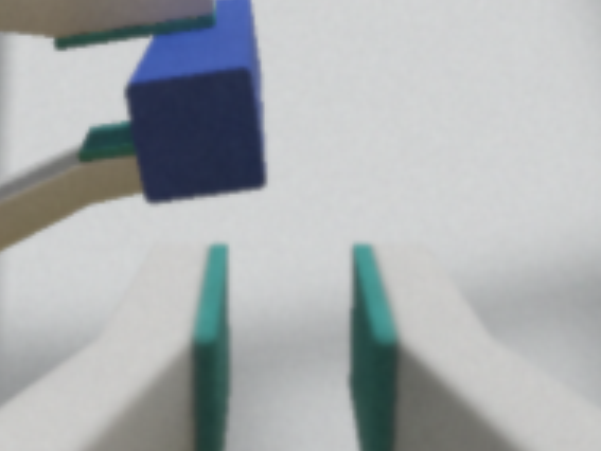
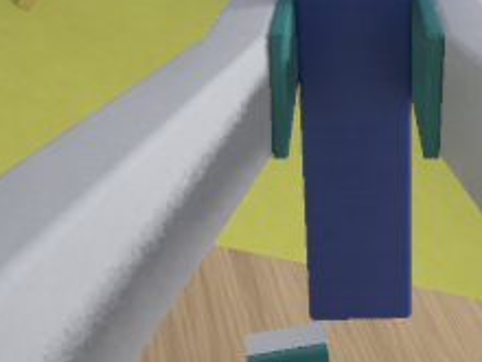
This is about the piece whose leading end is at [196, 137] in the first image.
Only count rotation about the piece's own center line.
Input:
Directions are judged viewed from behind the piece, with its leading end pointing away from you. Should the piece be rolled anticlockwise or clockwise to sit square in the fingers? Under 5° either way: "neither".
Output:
neither
